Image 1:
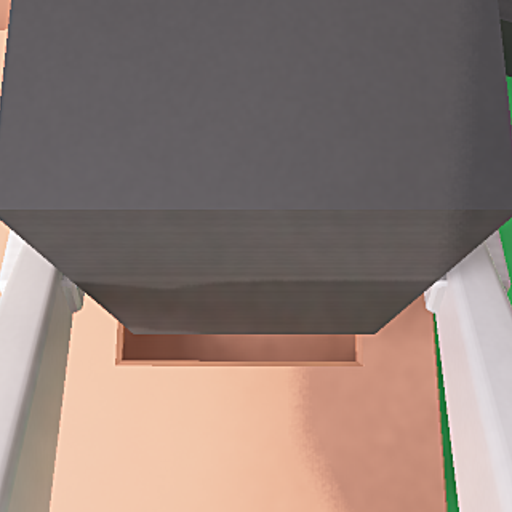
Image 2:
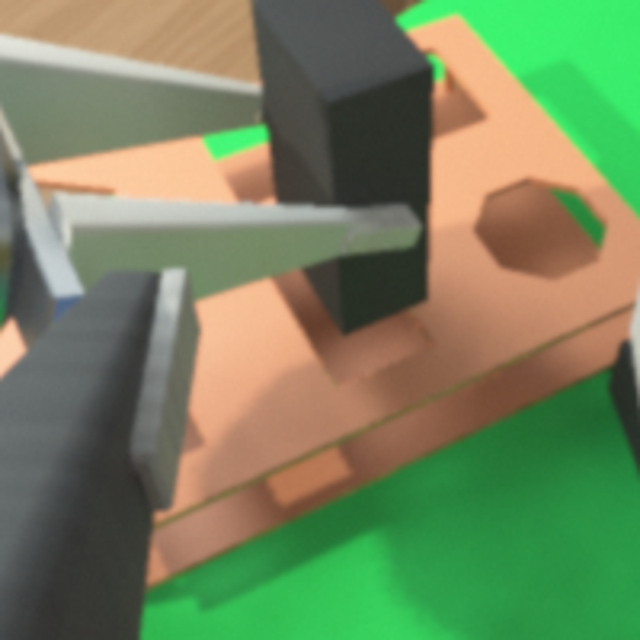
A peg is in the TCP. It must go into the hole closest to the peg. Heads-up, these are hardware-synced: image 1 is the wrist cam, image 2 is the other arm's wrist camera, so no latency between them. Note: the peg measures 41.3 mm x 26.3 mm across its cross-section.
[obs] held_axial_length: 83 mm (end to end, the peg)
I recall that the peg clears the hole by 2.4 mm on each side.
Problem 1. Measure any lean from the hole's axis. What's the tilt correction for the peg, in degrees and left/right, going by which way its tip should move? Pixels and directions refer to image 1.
2° left
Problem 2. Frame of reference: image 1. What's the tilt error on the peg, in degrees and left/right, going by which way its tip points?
2° right
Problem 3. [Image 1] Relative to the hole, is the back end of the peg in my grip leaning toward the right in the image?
No
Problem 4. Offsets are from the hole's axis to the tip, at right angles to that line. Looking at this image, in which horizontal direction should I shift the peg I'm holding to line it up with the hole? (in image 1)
To the left.
